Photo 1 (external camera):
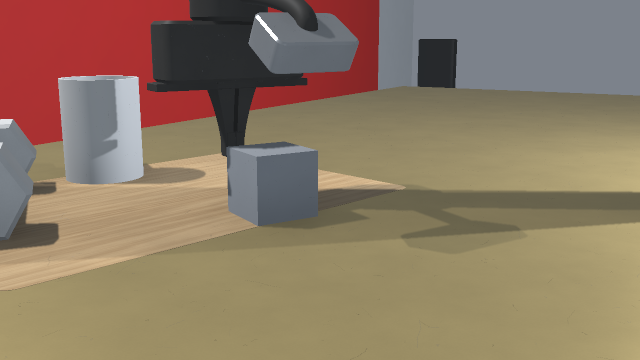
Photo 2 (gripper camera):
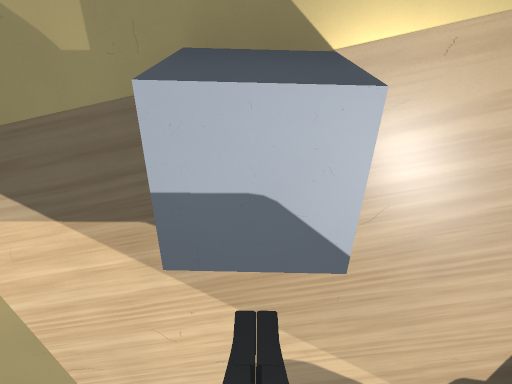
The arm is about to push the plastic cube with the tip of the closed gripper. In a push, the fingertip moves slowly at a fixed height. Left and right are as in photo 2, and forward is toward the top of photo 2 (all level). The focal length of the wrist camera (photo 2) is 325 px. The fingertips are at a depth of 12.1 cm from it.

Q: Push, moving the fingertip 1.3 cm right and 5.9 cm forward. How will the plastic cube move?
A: It slides, and turns counterclockwise by about 20° (seen from above).

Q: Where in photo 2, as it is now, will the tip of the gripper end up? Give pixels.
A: (304, 184)

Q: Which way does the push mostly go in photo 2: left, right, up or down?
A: up

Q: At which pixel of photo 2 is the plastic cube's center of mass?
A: (257, 150)

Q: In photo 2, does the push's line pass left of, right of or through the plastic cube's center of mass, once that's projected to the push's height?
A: Right of it

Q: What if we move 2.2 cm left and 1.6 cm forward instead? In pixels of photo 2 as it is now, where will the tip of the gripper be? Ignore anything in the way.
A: (192, 291)

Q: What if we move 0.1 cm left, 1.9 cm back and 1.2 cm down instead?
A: (252, 327)

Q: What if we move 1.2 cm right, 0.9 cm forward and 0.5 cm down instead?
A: (289, 296)

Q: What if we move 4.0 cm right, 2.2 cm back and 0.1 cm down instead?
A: (353, 357)

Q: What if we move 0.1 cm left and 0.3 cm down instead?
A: (252, 316)

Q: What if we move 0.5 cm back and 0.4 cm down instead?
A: (255, 322)
